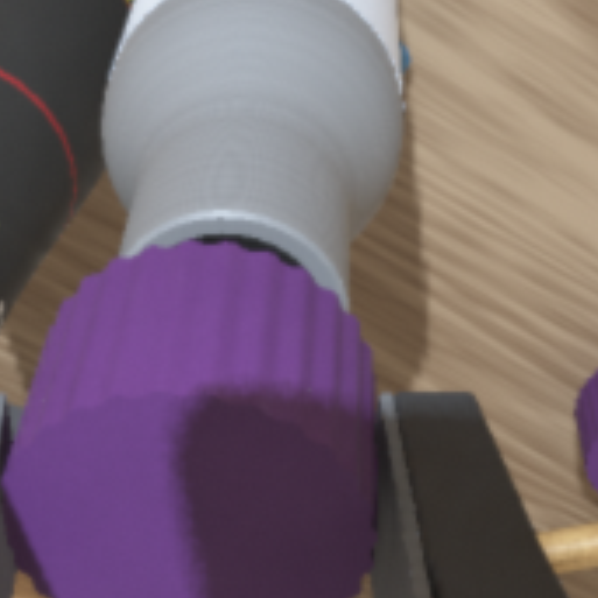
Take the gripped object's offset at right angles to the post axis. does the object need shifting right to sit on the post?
yes
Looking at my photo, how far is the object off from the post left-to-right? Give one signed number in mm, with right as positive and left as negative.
-1 mm
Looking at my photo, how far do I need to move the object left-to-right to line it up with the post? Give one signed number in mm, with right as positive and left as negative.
+1 mm
